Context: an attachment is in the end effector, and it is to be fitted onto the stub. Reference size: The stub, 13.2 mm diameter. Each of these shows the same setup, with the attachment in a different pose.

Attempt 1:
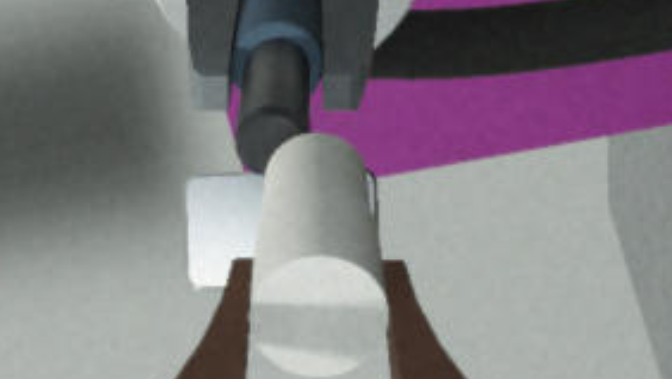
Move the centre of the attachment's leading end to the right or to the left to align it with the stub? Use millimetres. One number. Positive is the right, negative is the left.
-8
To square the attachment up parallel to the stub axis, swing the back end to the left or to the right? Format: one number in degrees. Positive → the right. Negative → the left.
0
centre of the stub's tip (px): [272, 144]
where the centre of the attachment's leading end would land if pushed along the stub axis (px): [315, 174]
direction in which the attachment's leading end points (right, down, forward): [0.11, -0.50, 0.86]

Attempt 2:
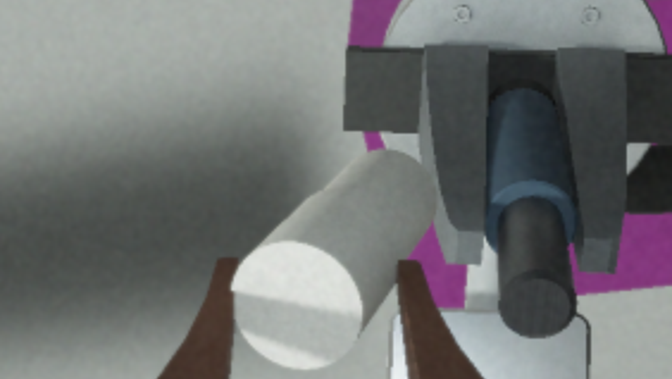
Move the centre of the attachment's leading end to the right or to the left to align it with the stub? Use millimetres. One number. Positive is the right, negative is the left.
26
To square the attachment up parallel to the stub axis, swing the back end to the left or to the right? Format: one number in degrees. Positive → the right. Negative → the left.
11
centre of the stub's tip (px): [537, 307]
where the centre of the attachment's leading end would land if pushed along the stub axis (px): [387, 194]
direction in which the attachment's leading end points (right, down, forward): [0.42, -0.40, 0.81]

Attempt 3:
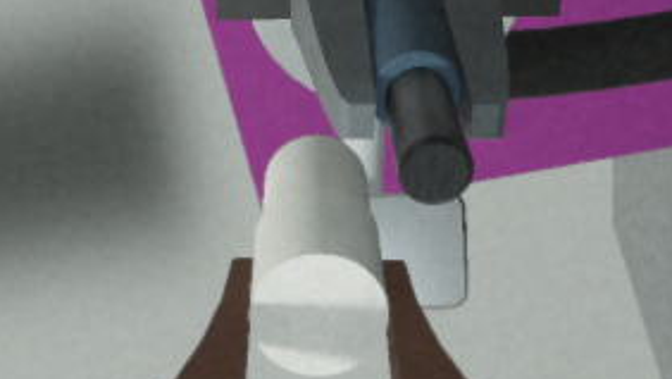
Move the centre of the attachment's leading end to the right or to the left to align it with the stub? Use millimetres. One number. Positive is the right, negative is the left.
21
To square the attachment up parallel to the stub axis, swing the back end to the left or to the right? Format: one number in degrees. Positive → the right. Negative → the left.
0
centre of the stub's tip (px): [436, 173]
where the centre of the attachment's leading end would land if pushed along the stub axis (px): [315, 169]
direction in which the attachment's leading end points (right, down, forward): [0.11, -0.49, 0.87]

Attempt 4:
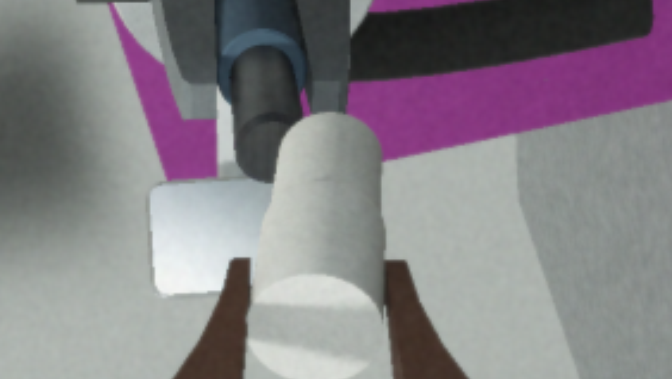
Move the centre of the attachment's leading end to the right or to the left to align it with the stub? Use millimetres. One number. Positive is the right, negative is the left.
-9
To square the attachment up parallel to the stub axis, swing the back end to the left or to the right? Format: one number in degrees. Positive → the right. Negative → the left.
9
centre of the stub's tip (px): [272, 151]
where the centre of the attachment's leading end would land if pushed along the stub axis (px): [328, 148]
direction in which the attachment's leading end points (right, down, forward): [0.16, -0.61, 0.78]

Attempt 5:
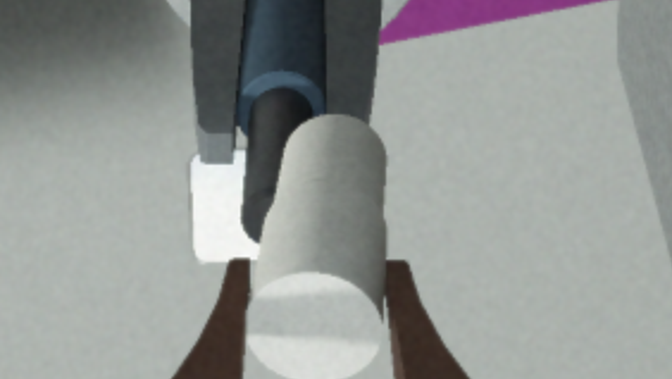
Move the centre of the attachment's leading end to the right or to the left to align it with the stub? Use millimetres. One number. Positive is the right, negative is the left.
-10
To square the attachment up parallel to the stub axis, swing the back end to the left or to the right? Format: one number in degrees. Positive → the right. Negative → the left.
5
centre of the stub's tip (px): [276, 222]
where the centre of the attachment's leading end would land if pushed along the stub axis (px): [334, 157]
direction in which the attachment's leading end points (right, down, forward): [0.18, -0.60, 0.78]

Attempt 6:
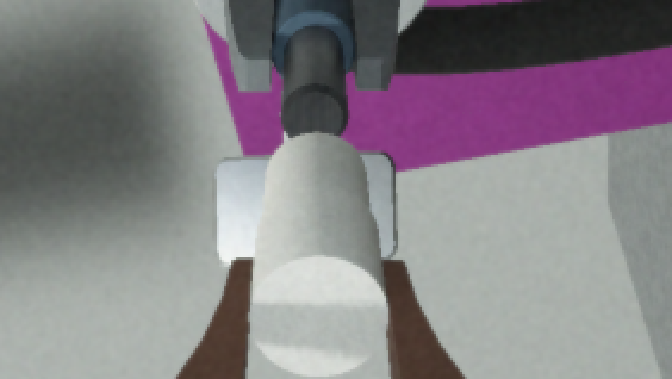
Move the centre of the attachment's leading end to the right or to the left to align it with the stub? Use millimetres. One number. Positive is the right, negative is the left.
0
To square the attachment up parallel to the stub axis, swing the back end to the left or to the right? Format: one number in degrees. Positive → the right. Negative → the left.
0
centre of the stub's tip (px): [314, 118]
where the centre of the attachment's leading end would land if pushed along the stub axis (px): [314, 118]
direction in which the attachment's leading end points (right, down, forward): [0.11, -0.50, 0.86]

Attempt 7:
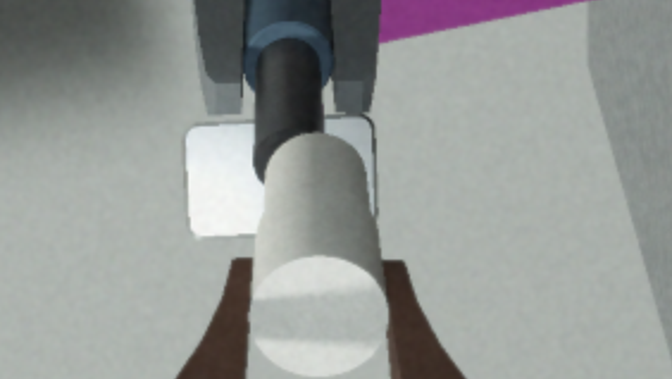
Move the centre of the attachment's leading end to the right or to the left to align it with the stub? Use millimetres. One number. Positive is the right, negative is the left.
-4
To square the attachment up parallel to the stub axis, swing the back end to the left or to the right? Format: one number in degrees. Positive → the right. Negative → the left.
1
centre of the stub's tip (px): [290, 165]
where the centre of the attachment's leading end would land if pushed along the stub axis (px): [314, 165]
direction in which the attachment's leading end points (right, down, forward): [0.11, -0.50, 0.86]

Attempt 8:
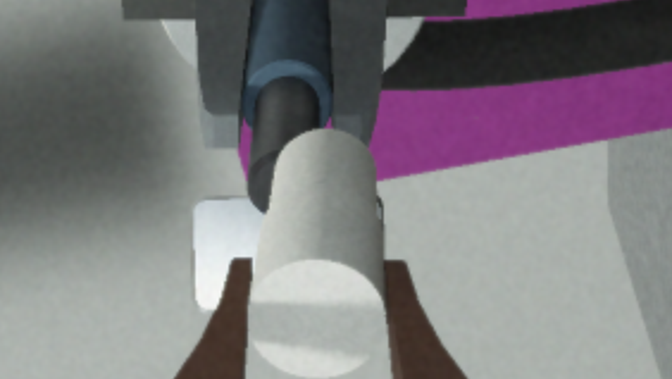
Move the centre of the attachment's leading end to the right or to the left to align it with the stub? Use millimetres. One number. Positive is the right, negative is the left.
-7
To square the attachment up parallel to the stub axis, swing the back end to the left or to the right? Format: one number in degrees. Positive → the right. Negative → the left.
2
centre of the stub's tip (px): [284, 187]
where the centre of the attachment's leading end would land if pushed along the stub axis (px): [325, 174]
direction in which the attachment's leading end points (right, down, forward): [0.15, -0.52, 0.84]
